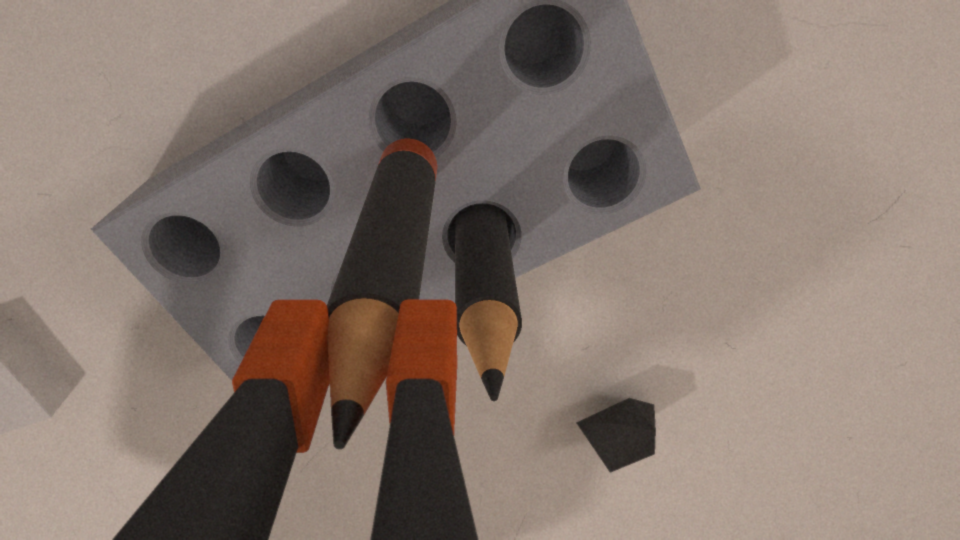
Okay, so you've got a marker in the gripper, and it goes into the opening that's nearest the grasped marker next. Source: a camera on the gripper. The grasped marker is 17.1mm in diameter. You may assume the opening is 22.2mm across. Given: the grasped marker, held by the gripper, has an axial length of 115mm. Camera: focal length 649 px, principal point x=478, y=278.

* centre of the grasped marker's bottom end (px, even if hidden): x=408, y=165
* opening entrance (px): x=412, y=121
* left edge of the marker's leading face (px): x=384, y=159
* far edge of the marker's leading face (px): x=404, y=188
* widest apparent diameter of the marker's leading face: 51 px
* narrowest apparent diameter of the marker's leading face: 47 px
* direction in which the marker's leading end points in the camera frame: [0.00, -0.50, 0.86]
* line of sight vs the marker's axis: 21 degrees
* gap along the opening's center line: 1.9 mm
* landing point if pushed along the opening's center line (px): x=409, y=163
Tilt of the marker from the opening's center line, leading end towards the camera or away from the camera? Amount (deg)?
towards, 1 degree
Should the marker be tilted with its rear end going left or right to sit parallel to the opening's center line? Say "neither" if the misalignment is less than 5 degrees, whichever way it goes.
neither
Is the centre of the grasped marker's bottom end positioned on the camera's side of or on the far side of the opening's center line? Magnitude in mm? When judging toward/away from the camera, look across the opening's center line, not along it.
far side, 12.6 mm
